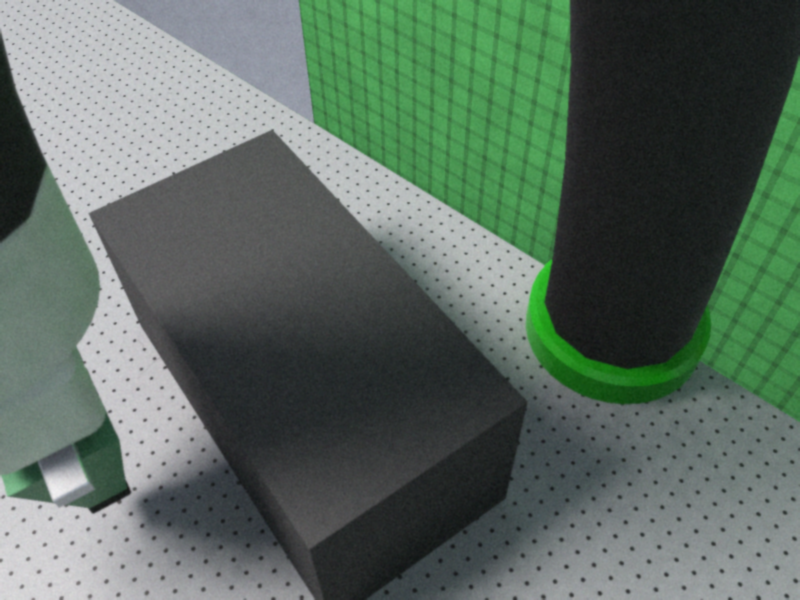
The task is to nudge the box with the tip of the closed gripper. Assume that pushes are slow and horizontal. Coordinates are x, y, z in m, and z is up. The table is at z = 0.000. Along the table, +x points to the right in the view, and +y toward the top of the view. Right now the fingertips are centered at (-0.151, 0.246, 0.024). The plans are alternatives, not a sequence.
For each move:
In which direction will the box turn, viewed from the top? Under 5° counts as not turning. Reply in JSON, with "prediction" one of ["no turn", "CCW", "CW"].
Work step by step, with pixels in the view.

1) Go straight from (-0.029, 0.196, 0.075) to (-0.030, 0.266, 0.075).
Center of mass: (299, 357)
Path: (386, 562) to (386, 381)
Looking along the push, its line passes 0.039 m right of the center of mass.
Pushing on the right turns it counterclockwise.
Answer: {"prediction": "CCW"}

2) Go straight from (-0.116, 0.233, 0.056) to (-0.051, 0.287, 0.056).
Center of mass: (299, 357)
Path: (163, 484) to (339, 363)
Looking along the push, its line passes 0.021 m right of the center of mass.
Pushing on the right turns it counterclockwise.
Answer: {"prediction": "CCW"}
